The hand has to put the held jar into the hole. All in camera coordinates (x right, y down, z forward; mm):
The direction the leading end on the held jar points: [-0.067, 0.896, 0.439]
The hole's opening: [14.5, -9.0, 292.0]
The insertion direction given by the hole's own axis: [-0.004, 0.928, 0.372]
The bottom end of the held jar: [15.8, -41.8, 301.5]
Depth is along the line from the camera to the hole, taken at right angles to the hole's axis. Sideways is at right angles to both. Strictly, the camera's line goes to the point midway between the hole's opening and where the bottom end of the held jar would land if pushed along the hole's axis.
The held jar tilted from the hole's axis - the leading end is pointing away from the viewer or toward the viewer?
Away
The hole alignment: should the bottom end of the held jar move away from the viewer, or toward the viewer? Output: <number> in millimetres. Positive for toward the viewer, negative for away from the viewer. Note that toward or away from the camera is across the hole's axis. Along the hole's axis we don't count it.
+21.1
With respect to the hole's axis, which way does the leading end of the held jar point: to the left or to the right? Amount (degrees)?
Left, 4 degrees
